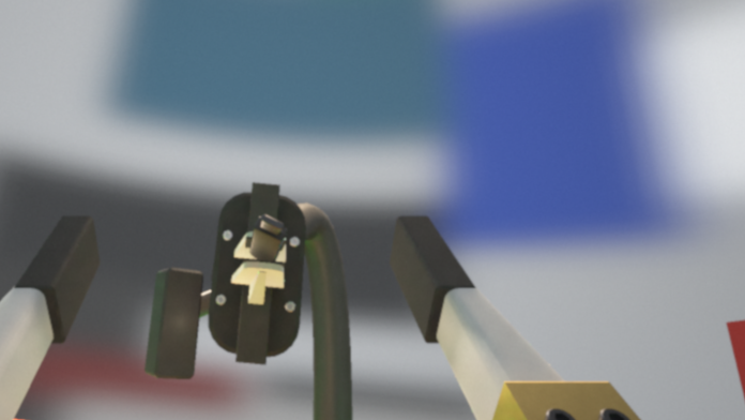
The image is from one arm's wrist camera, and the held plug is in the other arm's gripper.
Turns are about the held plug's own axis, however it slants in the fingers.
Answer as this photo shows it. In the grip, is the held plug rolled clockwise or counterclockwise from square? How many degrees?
clockwise, 22°
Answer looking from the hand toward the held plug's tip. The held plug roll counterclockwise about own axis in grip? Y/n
yes
